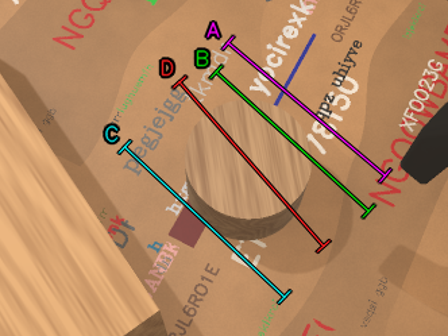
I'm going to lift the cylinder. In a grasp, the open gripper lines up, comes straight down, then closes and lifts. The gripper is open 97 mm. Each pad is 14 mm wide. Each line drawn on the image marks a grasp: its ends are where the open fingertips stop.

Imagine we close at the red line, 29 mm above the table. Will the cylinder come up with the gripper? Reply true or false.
true
